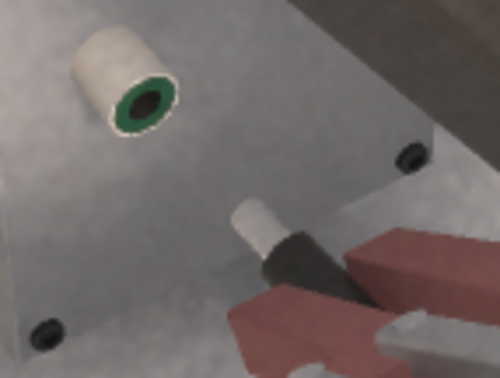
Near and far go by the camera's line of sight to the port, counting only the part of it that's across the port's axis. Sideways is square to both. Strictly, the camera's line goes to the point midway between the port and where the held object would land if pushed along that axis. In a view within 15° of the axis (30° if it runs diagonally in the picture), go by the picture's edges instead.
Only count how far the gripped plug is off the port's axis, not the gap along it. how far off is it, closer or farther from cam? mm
closer, 1.9 mm

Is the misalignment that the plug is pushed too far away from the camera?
No

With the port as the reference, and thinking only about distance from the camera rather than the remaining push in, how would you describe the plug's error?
Closer to the camera than the target

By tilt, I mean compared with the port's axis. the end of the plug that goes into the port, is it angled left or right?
left

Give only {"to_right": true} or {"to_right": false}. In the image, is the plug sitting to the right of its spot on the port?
{"to_right": true}
